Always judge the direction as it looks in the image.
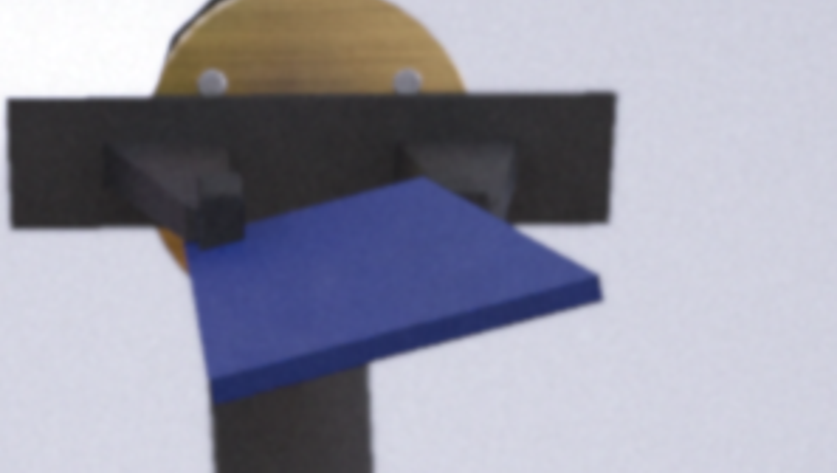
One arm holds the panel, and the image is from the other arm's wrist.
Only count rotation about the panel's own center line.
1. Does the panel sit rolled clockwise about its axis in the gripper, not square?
no
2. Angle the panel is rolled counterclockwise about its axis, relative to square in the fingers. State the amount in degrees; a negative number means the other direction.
14.2
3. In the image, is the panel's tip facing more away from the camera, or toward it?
toward
